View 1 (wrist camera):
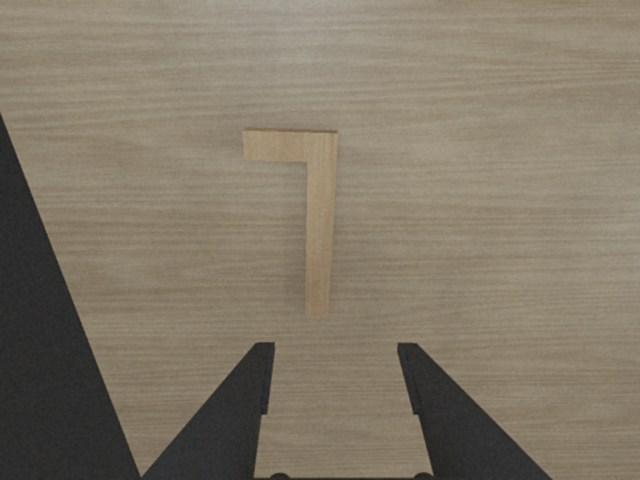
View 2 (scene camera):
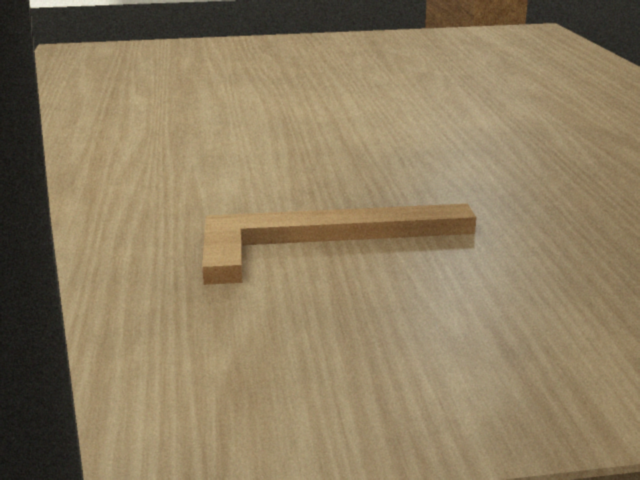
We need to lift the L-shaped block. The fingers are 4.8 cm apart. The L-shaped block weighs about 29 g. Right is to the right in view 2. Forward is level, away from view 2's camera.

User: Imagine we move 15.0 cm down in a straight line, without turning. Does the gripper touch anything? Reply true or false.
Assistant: false
